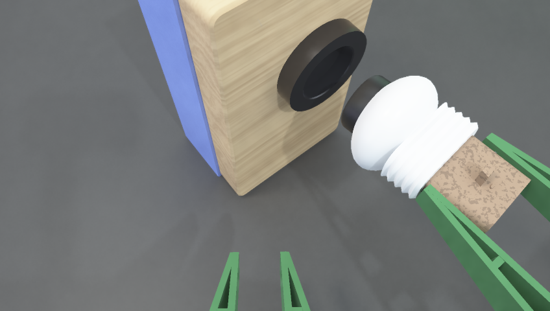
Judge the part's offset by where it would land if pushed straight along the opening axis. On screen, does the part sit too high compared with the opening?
Yes
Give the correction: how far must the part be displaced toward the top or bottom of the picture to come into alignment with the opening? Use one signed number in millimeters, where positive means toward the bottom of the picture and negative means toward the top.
+1 mm
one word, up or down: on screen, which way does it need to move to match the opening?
down
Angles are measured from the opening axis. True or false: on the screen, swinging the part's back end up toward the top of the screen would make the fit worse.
True
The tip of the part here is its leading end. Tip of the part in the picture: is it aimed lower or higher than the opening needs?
lower
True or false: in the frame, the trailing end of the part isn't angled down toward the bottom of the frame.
True
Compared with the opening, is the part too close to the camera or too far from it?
Too close
